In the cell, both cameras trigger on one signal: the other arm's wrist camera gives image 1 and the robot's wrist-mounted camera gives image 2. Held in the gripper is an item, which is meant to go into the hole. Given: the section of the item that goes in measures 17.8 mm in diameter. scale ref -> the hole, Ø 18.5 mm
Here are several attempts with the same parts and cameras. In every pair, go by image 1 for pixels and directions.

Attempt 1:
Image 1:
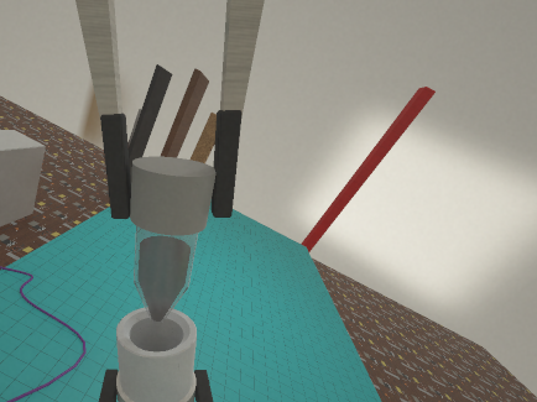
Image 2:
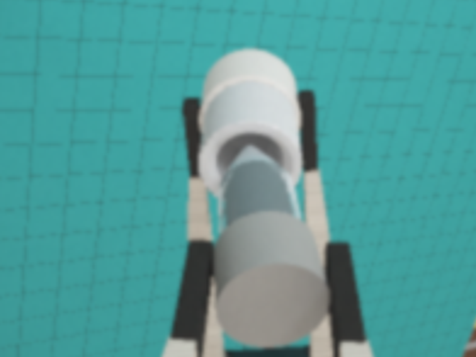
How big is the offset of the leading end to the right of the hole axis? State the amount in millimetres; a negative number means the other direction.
0
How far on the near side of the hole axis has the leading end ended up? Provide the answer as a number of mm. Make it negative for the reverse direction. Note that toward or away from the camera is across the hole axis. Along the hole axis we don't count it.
-4
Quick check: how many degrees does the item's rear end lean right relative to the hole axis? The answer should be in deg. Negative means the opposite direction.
5

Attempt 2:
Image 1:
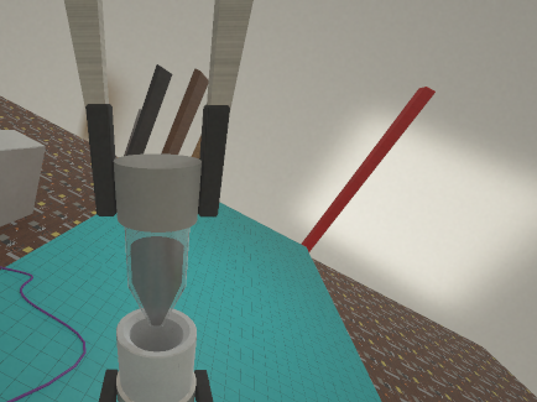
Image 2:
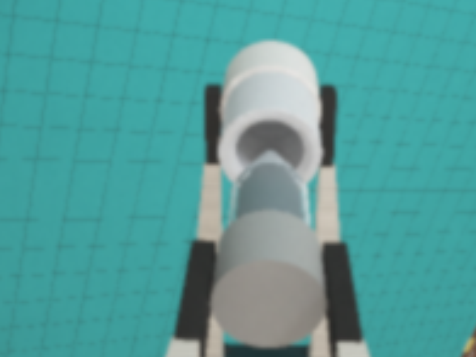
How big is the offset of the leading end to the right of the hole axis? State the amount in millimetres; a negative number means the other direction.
0
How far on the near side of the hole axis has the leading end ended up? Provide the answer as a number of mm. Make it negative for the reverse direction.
0
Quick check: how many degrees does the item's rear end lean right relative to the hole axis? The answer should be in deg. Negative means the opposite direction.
0

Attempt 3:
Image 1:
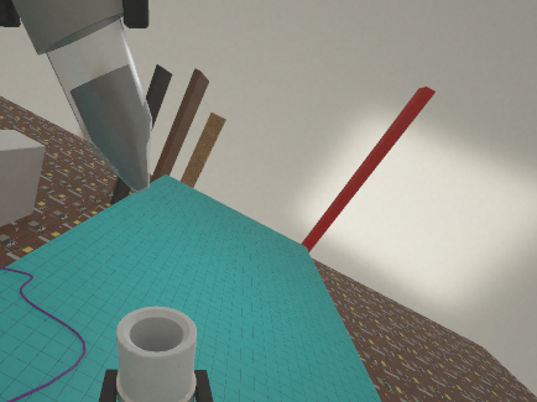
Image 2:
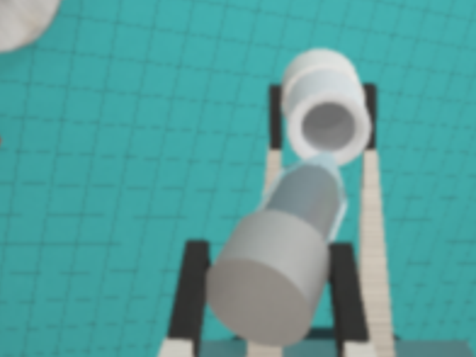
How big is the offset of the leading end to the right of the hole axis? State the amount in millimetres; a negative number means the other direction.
-4
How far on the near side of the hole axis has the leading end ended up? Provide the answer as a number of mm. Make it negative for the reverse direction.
-11
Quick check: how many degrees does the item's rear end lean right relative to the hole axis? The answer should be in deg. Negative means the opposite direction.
-20
